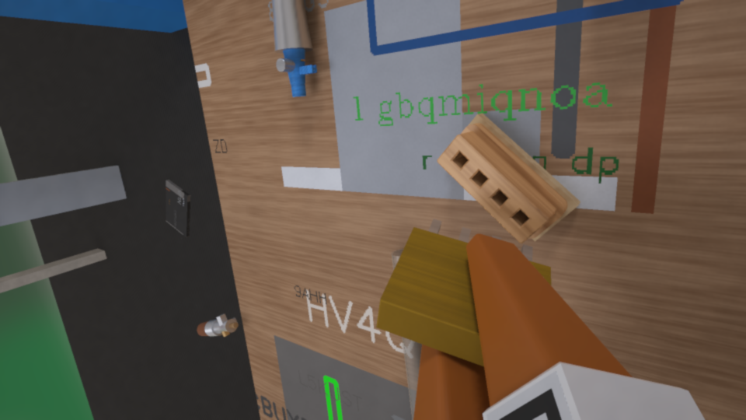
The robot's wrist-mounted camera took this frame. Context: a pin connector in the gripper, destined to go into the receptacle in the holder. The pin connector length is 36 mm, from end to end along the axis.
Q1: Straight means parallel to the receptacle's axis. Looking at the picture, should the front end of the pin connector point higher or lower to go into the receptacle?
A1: lower

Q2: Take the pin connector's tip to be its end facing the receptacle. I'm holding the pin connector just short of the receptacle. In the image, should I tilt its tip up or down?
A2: Down

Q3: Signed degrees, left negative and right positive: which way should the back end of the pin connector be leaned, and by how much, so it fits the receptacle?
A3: -13°

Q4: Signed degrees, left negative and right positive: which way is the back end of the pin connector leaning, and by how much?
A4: +13°

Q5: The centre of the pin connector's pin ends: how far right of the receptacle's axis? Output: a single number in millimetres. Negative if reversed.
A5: +3.2

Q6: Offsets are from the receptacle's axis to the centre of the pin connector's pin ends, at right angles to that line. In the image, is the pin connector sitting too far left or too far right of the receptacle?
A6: Right

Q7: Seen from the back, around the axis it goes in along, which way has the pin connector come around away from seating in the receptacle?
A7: Counterclockwise

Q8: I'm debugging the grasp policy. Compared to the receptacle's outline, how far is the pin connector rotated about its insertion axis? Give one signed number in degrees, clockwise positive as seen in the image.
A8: -24°

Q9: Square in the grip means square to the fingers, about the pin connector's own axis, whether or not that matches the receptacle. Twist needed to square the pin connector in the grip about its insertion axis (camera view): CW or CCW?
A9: CW

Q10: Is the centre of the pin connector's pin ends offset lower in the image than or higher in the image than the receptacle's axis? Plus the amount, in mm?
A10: Lower, 9.5 mm

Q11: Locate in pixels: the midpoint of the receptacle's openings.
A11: (489, 188)

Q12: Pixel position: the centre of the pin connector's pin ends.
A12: (480, 235)

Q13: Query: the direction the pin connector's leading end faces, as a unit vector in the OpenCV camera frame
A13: [0.34, -0.53, 0.77]

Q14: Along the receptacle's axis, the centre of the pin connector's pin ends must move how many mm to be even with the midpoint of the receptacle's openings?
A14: 13.4 mm

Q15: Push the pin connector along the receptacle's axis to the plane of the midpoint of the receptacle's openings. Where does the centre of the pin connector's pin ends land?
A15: (496, 221)

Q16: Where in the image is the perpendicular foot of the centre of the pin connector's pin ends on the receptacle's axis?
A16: (471, 199)
